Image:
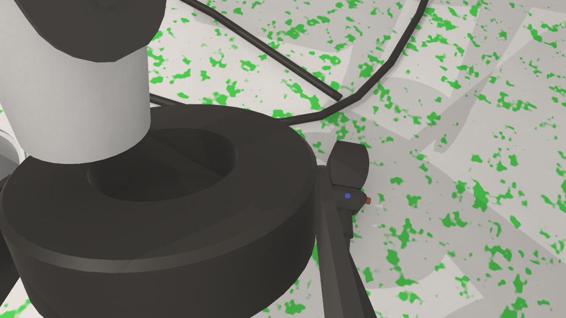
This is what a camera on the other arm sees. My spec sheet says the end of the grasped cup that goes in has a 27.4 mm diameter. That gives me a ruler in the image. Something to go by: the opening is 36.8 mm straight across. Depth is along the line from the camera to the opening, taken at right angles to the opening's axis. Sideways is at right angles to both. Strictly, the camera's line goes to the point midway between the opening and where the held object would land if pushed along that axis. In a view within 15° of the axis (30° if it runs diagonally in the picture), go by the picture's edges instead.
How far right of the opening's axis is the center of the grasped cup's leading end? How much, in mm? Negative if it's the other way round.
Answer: -15.5
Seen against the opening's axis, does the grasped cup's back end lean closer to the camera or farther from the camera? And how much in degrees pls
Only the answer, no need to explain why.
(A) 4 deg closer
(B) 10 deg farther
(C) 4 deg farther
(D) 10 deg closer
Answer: D
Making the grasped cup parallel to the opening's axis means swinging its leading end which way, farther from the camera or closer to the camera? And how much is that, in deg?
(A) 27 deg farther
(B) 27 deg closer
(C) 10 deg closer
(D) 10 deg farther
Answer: C
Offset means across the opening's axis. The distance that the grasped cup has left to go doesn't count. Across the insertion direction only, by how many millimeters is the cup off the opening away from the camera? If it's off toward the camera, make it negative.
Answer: -2.7 mm
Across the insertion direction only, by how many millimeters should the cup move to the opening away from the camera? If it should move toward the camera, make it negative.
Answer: +2.7 mm
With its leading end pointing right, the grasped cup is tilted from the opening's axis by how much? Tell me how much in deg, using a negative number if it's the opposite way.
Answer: -2
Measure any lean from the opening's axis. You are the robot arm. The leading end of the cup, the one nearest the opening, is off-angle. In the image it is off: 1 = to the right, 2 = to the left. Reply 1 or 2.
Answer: 2
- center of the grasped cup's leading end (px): (86, 125)
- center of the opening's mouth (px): (164, 159)
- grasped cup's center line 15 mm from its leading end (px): (72, 63)
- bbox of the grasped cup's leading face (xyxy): [17, 94, 150, 163]
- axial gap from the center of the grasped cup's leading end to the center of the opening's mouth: 13.7 mm
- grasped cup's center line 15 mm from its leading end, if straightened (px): (69, 59)
